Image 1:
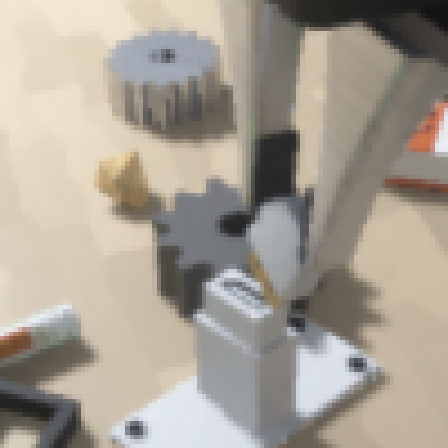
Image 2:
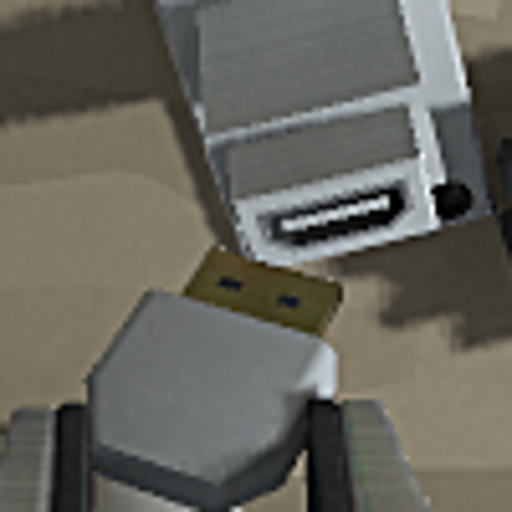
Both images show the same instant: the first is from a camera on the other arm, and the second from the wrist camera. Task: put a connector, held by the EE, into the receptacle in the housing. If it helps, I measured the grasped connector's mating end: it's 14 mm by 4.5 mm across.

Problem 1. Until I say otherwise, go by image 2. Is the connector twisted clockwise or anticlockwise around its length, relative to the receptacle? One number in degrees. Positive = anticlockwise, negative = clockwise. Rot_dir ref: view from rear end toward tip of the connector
-15
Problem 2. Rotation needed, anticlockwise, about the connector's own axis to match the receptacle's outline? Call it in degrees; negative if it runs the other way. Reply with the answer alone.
15
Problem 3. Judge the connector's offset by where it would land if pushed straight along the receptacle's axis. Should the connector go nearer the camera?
Yes
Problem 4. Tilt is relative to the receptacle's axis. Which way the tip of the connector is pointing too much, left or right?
It points too much to the right.
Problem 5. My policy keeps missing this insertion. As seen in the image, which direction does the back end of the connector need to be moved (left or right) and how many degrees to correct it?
Right, 27 degrees
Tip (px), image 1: (266, 283)
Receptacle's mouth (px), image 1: (245, 293)
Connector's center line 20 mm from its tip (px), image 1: (294, 238)
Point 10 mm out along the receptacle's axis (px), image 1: (245, 260)
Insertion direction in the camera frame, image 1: [0.05, 0.67, 0.74]
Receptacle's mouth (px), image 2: (337, 218)
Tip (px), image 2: (277, 279)
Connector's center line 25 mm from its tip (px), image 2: (167, 459)
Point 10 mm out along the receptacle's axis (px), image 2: (347, 281)
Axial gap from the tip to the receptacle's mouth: 6.6 mm
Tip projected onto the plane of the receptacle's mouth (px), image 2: (272, 238)
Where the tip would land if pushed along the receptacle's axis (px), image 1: (266, 304)
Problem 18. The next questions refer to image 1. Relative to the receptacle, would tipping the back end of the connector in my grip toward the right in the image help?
No
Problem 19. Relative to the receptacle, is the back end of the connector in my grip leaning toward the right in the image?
Yes
